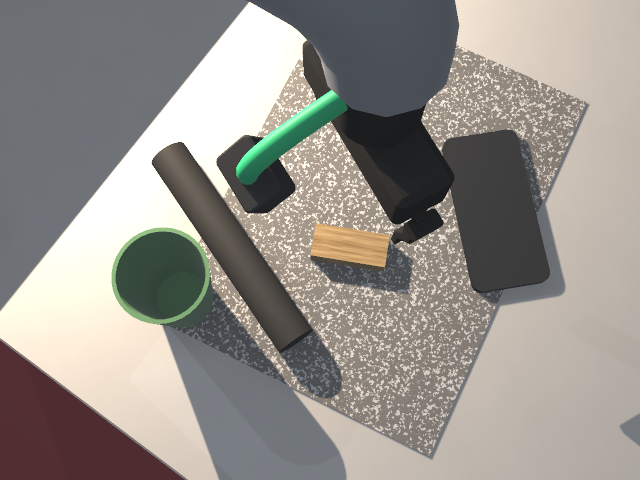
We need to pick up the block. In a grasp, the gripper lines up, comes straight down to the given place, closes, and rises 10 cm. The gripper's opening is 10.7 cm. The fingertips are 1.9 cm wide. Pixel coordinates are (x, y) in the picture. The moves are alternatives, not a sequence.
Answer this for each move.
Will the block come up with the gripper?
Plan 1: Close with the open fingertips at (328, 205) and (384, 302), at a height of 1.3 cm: Yes.
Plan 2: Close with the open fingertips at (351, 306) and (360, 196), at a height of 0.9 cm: Yes.
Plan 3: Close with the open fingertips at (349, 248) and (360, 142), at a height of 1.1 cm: No.
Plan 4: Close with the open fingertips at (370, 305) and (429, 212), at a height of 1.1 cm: No.
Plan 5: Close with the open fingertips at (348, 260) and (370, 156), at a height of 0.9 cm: No.
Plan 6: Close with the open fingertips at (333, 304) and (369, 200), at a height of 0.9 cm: Yes.
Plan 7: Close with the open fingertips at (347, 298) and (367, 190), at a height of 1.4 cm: Yes.
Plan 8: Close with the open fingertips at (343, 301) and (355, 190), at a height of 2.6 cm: No.
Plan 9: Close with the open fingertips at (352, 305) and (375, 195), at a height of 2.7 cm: No.
